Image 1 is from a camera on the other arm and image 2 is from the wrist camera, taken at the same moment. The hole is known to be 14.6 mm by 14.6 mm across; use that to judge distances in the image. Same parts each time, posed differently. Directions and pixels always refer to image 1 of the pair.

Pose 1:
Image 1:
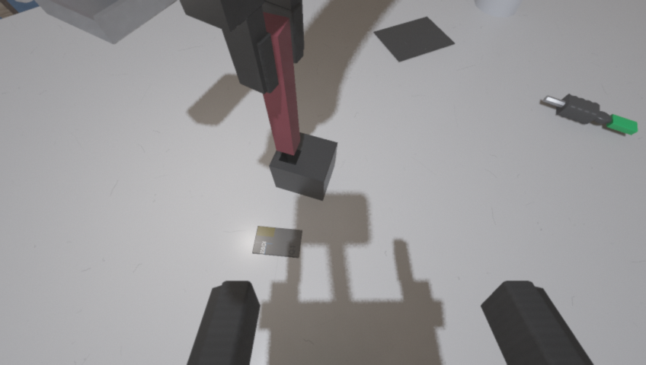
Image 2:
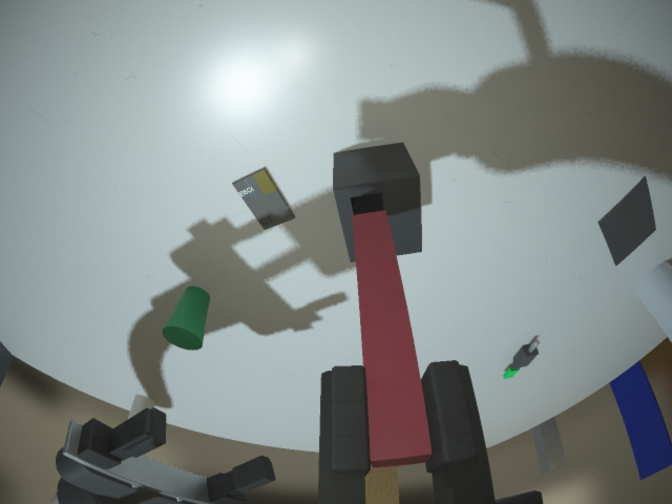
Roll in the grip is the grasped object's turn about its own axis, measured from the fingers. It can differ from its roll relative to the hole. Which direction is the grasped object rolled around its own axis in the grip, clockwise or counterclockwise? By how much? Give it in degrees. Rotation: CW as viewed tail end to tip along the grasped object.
counterclockwise, 11°

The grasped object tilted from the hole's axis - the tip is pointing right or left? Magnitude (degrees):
0°

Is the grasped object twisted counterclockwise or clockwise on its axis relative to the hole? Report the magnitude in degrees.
0°

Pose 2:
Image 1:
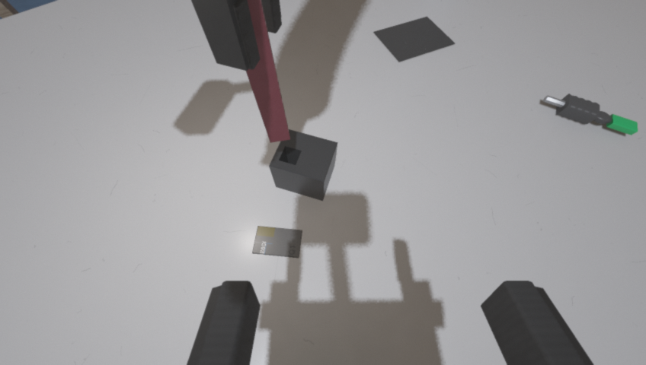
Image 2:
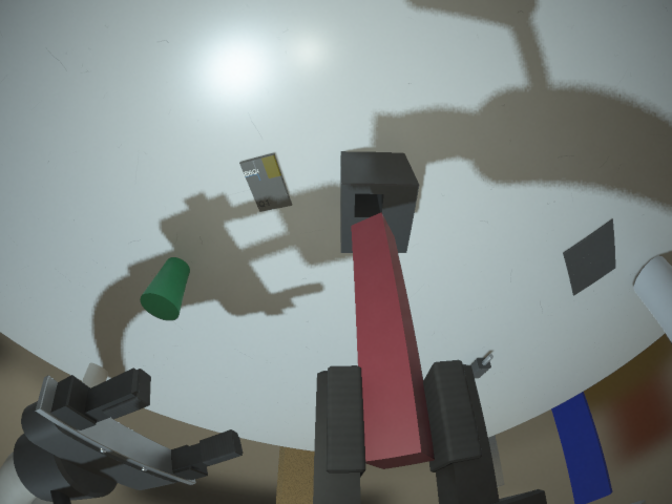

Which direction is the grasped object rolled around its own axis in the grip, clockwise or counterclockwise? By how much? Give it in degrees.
counterclockwise, 29°

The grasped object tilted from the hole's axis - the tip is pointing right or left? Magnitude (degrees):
right, 2°

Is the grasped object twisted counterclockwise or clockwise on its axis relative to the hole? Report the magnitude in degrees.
counterclockwise, 29°

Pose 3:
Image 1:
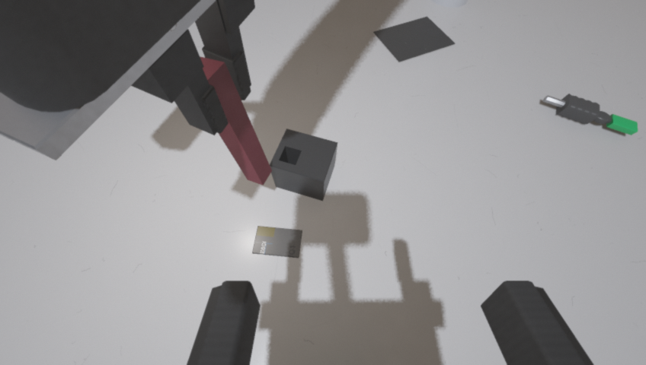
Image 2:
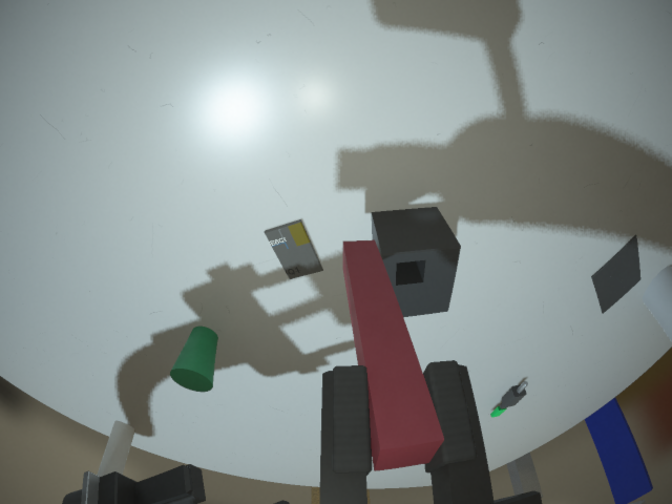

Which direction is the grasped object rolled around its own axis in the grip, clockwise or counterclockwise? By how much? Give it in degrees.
0°

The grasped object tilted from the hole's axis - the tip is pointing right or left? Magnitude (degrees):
right, 4°

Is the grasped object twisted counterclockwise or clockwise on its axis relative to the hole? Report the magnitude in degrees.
clockwise, 6°

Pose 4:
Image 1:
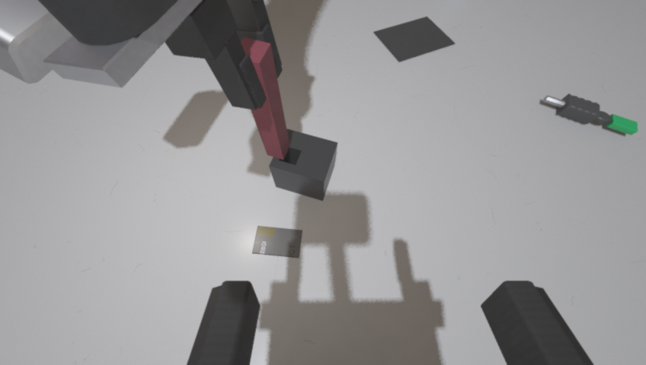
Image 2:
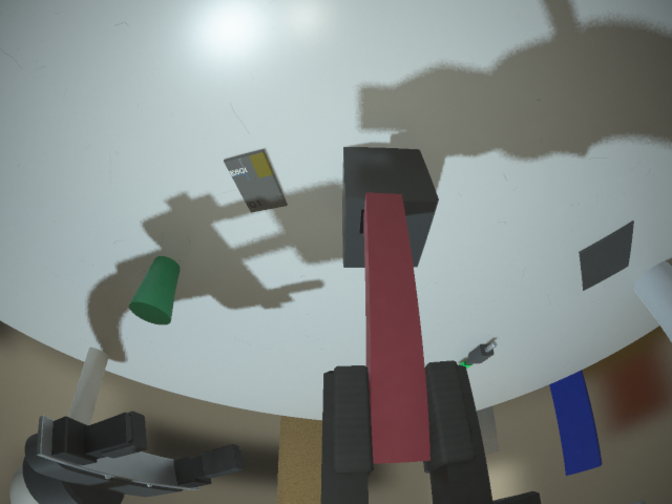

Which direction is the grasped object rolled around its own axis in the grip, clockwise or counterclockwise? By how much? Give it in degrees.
0°

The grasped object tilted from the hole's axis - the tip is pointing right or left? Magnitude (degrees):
right, 1°

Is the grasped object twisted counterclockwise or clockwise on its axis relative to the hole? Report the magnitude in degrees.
0°
